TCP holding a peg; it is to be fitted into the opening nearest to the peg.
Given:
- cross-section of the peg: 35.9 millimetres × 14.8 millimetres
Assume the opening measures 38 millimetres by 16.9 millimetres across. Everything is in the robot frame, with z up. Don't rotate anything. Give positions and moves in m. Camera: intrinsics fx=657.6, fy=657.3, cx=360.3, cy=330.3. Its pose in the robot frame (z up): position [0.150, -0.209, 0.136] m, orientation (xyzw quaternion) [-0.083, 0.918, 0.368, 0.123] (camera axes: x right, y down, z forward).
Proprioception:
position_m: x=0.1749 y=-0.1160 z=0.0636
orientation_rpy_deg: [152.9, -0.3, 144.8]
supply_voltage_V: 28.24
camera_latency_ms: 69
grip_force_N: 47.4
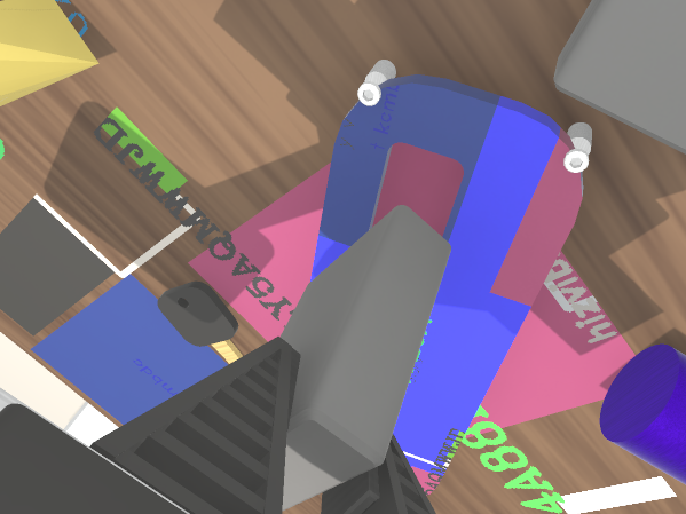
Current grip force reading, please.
47.4 N
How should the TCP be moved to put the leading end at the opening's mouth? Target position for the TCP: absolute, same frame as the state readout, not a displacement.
x=0.1715 y=-0.1190 z=0.0493
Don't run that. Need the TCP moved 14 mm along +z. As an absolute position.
x=0.1749 y=-0.1160 z=0.0776
